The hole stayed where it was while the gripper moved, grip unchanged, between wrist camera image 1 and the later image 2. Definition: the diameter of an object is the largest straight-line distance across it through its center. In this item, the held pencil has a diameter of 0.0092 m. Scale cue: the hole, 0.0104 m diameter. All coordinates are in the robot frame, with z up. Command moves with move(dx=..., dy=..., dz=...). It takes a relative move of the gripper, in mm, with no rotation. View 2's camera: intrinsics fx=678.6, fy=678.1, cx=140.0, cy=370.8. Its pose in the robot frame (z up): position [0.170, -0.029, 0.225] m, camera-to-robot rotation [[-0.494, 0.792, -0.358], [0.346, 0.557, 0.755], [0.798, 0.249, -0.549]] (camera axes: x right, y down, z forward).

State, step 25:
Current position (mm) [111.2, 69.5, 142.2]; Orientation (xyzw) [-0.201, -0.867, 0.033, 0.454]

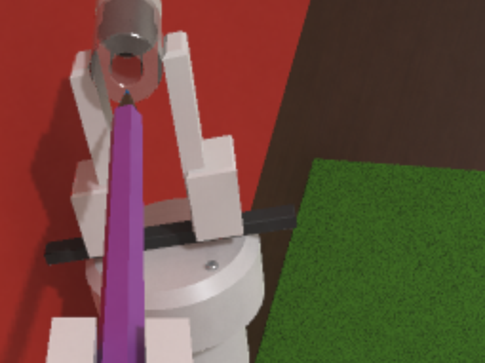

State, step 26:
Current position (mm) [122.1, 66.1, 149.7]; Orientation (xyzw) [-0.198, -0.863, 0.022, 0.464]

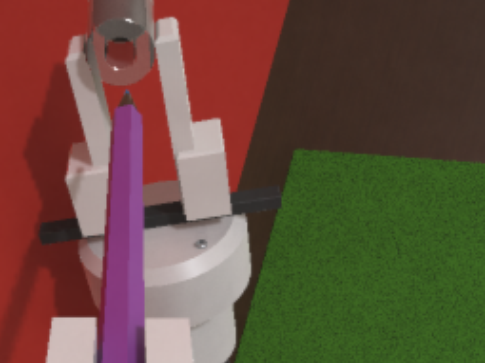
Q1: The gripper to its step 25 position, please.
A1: move(dx=-10.9, dy=3.4, dz=-7.5)
